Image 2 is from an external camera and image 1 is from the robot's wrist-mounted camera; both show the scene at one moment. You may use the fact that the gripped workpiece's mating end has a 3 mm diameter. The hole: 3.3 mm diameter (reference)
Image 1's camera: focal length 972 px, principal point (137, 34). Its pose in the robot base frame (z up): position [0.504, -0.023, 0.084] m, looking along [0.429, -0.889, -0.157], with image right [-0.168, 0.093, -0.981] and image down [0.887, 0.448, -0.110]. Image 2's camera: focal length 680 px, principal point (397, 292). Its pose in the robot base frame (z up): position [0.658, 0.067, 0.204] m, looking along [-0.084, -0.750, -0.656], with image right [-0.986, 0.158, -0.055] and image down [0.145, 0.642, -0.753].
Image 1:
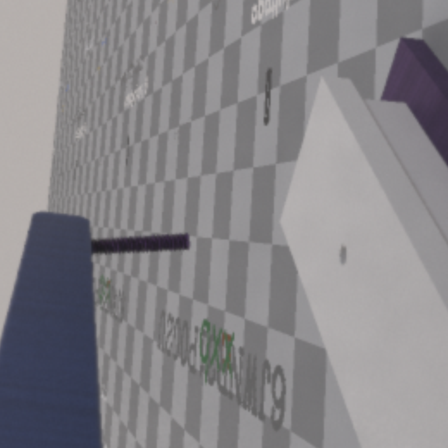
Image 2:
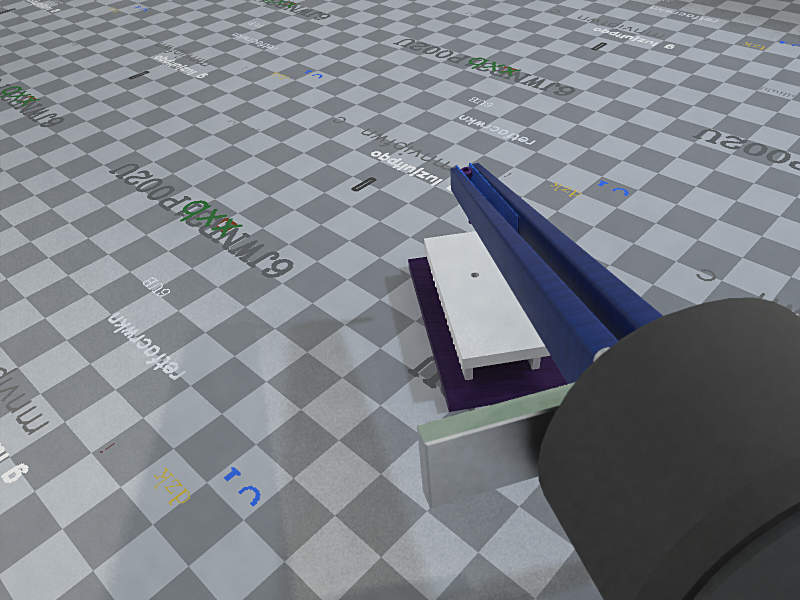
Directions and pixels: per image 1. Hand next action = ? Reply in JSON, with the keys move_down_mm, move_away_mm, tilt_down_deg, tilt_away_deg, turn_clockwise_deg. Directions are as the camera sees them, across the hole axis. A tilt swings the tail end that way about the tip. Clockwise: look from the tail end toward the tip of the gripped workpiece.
{"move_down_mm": 0.2, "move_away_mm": -2.1, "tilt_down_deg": -7, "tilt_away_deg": -3, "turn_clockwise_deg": 0}
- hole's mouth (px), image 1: (342, 254)
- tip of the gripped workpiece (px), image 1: (188, 241)
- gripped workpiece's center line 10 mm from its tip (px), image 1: (128, 244)
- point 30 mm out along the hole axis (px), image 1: (166, 241)
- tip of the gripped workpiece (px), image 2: (472, 222)
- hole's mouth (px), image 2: (474, 274)
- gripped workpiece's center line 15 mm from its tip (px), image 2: (468, 191)
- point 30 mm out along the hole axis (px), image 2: (476, 215)
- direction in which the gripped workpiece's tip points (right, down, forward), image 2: [0.17, 0.70, 0.69]
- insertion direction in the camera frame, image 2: [0.05, 0.75, 0.66]
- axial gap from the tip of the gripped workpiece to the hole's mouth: 25.9 mm
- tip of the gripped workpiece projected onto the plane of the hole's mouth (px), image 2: (471, 272)
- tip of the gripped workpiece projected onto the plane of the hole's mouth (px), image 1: (337, 253)
